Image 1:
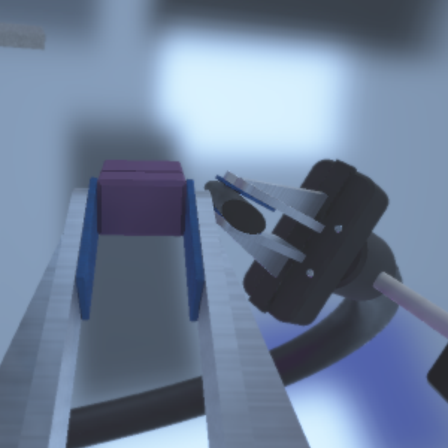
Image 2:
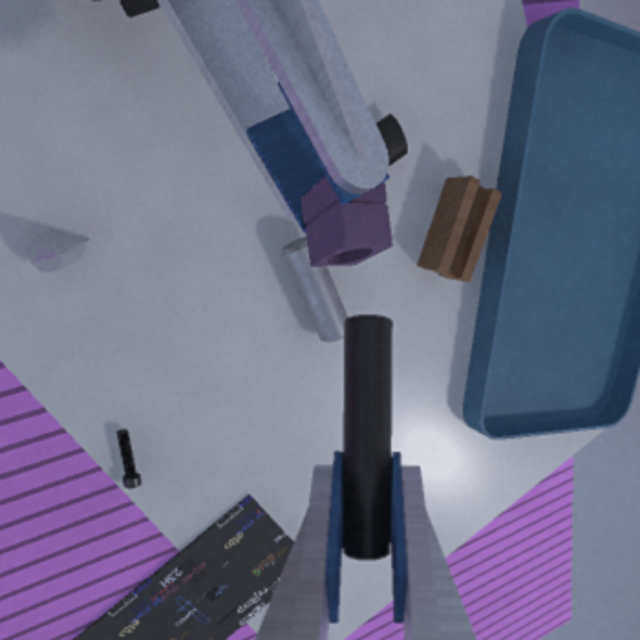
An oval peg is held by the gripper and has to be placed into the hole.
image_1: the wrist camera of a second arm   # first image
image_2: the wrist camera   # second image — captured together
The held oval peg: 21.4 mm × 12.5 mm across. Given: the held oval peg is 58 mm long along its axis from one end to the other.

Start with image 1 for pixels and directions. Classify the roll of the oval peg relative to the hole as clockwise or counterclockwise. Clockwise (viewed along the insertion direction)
Counterclockwise

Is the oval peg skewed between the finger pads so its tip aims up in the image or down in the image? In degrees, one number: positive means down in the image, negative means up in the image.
0.0

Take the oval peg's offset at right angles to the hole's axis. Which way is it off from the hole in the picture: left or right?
Right

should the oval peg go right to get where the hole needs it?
no

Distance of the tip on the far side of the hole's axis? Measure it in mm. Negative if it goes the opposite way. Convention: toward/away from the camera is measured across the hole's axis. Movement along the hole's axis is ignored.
36.3

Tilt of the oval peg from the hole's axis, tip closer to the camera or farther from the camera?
Closer
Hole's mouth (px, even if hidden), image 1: (141, 185)
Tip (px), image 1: (243, 217)
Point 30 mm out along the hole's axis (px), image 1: (142, 163)
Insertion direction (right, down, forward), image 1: [0.01, 0.25, -0.97]
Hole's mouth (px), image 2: (350, 256)
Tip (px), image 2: (368, 322)
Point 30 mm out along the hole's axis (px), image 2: (361, 345)
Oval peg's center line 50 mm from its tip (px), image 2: (366, 517)
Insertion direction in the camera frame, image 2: [-0.13, -0.98, -0.13]
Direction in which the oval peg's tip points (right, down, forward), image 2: [0.01, -1.00, -0.04]
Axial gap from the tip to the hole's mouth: 27.0 mm
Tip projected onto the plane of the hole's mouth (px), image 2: (353, 212)
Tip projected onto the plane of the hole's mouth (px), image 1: (259, 244)
